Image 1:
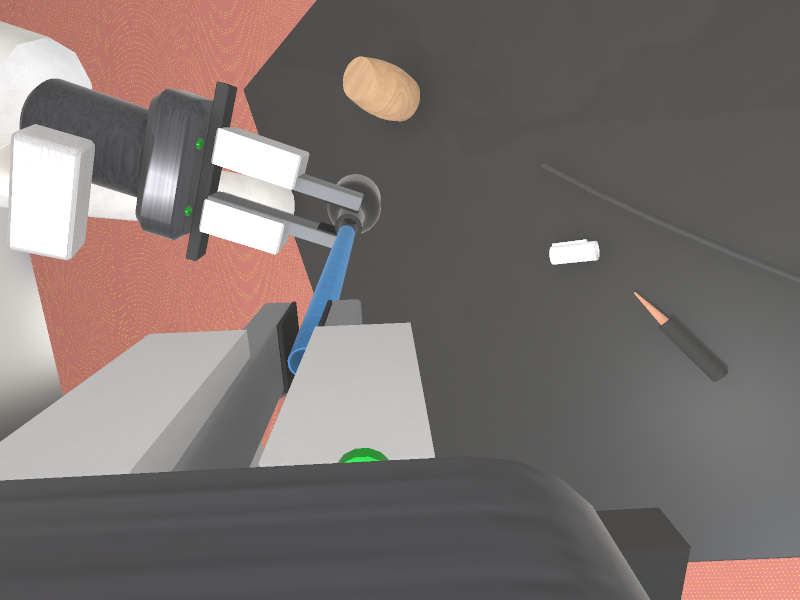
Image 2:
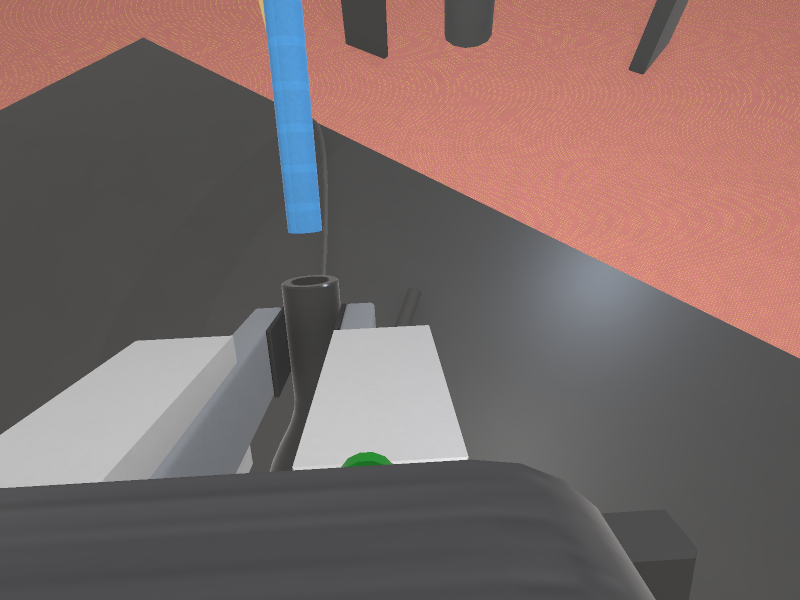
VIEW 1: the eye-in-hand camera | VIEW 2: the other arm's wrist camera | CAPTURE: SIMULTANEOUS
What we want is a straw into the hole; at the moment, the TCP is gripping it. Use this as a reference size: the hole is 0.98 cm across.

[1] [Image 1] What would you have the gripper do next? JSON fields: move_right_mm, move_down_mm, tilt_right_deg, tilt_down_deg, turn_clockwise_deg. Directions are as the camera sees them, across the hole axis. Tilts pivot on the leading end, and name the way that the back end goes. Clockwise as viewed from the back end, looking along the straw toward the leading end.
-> {"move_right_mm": 0.0, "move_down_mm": 0.0, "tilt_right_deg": 0, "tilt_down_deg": 0, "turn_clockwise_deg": 0}
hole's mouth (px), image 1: [348, 227]
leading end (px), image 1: [346, 233]
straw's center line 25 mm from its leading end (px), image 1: [342, 246]
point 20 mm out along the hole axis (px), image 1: [345, 237]
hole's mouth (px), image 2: [310, 280]
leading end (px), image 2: [305, 231]
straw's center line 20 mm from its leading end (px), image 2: [296, 144]
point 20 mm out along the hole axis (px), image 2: [301, 199]
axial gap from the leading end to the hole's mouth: 12 mm
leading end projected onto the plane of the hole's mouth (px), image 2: [310, 280]
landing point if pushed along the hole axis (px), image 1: [348, 227]
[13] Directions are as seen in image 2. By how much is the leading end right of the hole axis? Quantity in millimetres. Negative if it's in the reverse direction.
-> 0
